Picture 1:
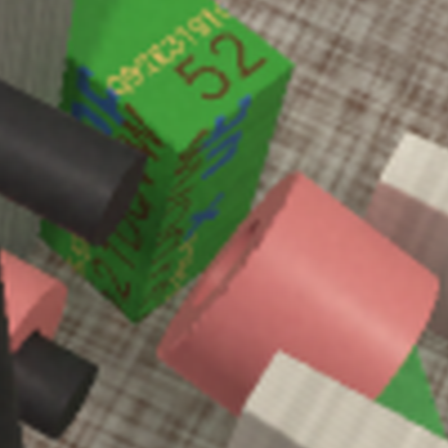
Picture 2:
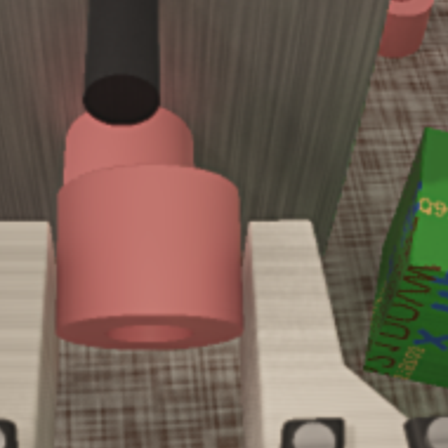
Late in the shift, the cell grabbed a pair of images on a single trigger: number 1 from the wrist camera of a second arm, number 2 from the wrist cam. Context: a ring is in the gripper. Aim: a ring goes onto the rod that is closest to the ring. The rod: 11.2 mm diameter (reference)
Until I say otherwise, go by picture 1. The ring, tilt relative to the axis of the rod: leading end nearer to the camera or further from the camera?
Nearer
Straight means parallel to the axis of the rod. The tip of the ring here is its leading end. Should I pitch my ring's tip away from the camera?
Yes.
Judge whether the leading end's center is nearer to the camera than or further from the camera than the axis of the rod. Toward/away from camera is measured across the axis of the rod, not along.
Further
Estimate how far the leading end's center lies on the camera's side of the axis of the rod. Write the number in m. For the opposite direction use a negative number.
-0.007
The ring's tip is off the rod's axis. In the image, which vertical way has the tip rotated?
Up
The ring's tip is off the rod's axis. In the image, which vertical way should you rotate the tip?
Down
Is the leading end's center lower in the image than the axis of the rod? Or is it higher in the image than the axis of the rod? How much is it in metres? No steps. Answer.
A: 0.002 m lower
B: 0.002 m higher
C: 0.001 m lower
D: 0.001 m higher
C
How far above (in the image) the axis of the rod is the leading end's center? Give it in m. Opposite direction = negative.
-0.001
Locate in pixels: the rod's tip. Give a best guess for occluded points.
(121, 200)
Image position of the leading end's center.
(226, 262)
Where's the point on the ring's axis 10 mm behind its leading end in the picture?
(297, 317)
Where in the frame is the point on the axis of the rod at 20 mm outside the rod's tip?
(285, 287)
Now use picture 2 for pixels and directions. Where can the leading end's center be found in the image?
(148, 196)
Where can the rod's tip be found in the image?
(121, 101)
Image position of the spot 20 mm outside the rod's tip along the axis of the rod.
(119, 215)
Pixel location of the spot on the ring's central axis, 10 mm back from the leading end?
(149, 264)
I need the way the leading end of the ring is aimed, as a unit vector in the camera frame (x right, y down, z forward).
[0.00, -0.94, 0.34]
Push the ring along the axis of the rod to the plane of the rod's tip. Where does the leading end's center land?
(148, 130)
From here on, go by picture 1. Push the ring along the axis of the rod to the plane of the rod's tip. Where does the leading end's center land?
(130, 212)
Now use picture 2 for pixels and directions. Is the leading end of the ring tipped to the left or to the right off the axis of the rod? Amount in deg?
Left, 1°
